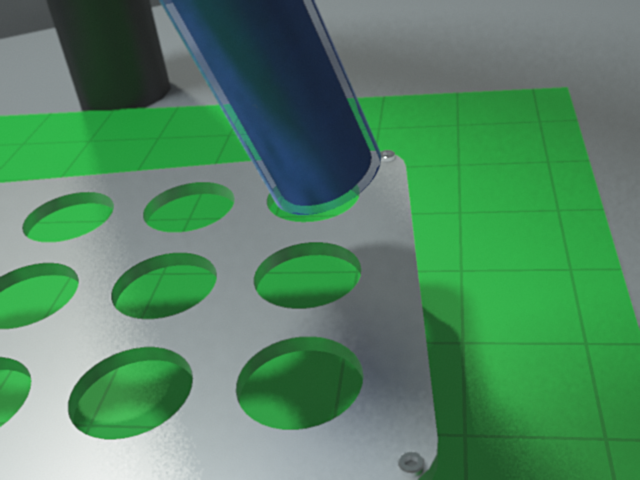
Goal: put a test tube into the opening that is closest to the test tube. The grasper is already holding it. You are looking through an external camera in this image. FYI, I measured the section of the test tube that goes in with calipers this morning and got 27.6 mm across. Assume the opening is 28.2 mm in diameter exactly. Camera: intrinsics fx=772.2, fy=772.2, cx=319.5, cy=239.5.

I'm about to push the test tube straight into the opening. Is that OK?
No. Swing the test tube's rear end 16 degrees to the right and 5 degrees further from the camera, pivoting on its tip. Shift the test tube 8 mm to the left and 1 mm further from the camera. Then guide it straight in.

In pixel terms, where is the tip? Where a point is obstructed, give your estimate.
(327, 177)

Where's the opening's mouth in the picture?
(307, 273)

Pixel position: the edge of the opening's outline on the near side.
(311, 308)

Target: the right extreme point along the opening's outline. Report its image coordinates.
(360, 265)

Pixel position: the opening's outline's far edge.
(303, 242)

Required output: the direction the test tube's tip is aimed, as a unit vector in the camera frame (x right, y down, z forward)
[0.38, 0.69, 0.62]

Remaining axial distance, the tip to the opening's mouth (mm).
28 mm

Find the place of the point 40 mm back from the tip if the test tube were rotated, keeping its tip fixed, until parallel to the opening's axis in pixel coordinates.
(306, 11)

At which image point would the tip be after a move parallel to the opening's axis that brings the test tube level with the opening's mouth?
(340, 271)

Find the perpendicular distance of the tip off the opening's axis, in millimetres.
9 mm
